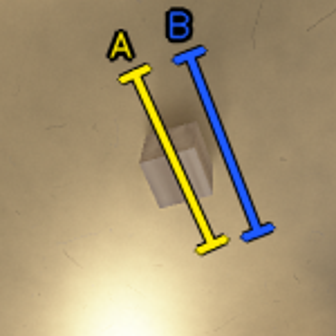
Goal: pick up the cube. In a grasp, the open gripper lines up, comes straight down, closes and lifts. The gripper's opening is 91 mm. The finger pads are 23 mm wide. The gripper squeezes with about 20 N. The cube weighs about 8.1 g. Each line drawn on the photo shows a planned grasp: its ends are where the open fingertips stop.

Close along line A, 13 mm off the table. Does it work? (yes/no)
yes
